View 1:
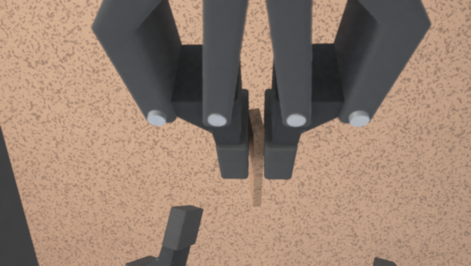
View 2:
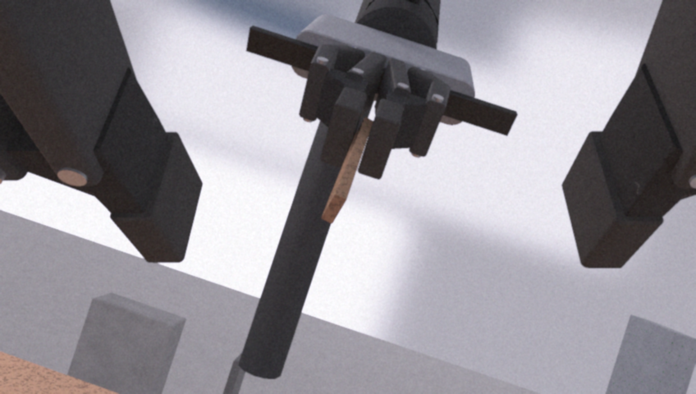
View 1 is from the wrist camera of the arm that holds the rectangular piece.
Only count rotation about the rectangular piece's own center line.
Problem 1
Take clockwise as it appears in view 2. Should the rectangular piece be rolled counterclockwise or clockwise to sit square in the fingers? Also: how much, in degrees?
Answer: Counterclockwise, 11 deg
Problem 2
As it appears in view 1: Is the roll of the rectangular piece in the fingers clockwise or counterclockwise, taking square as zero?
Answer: Counterclockwise
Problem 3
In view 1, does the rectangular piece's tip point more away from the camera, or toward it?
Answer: Away
